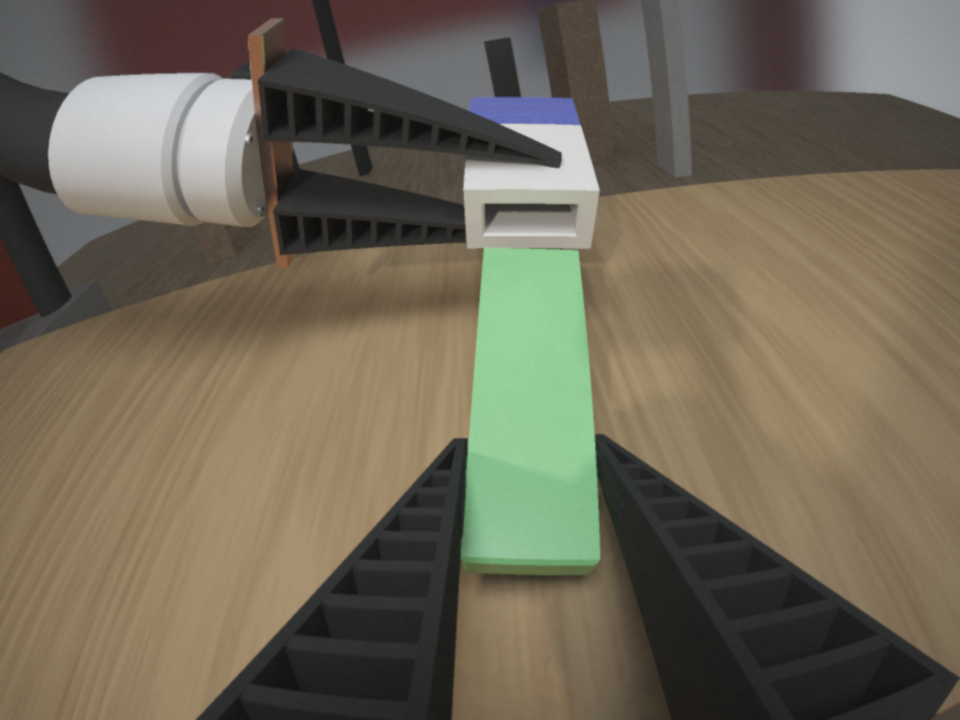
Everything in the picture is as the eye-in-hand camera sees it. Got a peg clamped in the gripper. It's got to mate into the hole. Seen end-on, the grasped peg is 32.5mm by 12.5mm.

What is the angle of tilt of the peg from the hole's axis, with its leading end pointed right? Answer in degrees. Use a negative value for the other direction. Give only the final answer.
2
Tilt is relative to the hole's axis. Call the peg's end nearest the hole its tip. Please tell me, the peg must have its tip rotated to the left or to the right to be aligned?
To the left.
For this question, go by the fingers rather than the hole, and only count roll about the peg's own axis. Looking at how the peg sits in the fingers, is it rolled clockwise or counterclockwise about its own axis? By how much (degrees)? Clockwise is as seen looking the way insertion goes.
0°
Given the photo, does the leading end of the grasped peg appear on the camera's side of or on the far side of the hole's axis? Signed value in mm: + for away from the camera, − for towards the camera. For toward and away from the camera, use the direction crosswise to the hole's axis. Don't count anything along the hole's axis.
8
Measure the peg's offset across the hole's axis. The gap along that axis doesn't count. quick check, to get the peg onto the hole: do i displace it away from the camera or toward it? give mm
toward the camera, 8 mm
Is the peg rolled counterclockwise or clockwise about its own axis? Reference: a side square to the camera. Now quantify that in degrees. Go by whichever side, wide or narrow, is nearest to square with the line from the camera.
Clockwise, 3°
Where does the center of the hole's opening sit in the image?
(530, 219)
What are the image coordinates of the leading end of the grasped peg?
(530, 259)
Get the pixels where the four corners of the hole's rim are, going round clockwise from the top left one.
(483, 204), (578, 205), (574, 234), (484, 234)
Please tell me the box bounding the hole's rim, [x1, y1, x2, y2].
[483, 204, 578, 234]
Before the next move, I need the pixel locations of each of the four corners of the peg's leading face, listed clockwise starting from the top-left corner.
(487, 248), (574, 250), (571, 271), (488, 268)
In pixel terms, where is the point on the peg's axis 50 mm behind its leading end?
(531, 375)
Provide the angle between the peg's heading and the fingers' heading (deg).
39°
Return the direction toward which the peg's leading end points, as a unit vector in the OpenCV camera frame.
[0.06, -0.80, 0.60]
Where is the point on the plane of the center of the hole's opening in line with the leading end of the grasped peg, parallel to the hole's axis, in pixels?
(528, 238)
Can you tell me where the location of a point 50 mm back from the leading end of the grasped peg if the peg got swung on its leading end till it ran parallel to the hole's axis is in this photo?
(538, 375)
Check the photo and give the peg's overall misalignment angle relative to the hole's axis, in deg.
2°
